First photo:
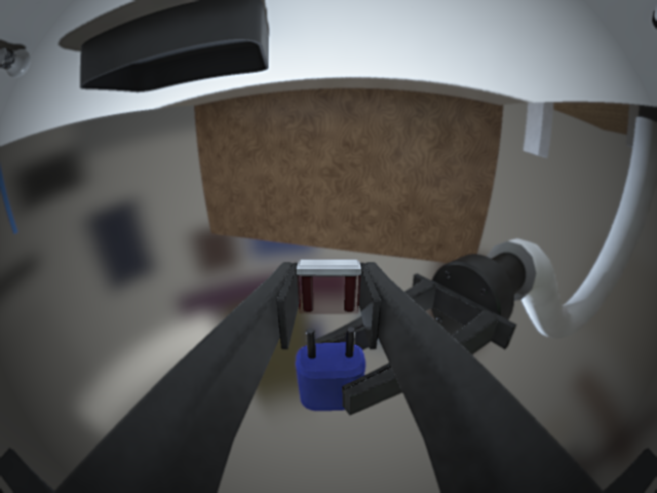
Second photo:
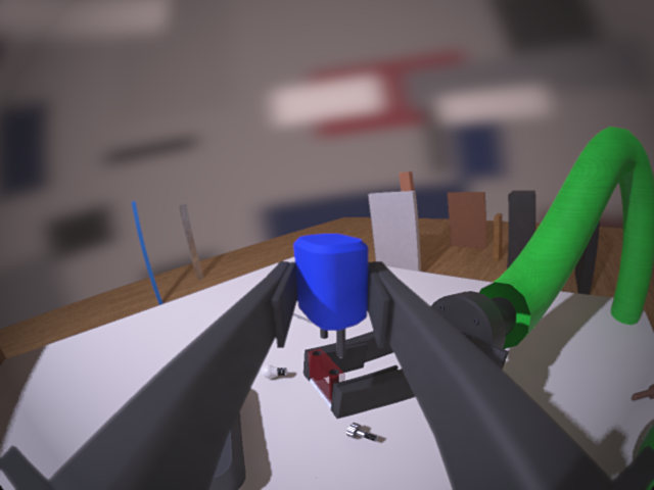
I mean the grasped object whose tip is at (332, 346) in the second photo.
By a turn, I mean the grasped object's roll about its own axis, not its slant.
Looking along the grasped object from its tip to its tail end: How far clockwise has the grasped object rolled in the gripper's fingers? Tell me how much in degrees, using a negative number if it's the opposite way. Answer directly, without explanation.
26
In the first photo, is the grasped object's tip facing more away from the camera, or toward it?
Toward
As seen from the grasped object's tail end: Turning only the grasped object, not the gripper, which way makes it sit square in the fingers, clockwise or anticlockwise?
Clockwise
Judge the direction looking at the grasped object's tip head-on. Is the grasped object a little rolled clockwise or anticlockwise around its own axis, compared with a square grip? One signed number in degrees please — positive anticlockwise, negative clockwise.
-26
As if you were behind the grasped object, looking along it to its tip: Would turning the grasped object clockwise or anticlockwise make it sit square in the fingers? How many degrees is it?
Clockwise, 26 degrees
